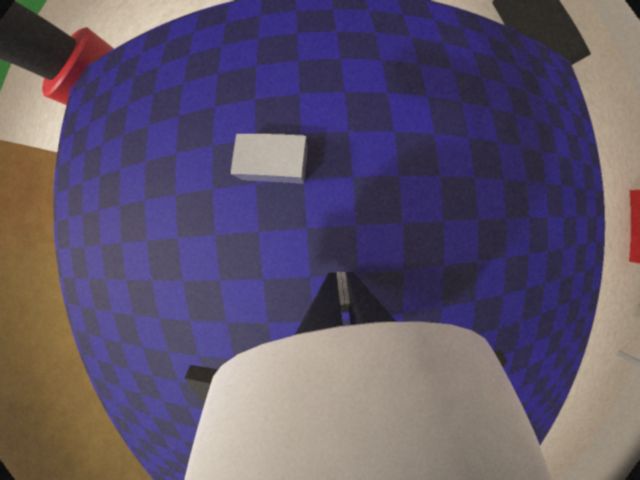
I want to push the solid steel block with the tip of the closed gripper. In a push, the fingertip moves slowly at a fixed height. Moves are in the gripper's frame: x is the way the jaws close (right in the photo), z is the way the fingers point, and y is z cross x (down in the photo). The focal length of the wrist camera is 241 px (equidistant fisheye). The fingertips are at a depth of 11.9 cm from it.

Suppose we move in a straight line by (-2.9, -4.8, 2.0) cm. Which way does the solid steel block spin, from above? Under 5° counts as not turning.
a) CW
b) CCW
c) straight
b

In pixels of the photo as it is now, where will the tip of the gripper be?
(279, 172)

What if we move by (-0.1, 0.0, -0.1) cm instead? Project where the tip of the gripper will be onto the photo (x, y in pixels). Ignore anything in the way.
(338, 276)
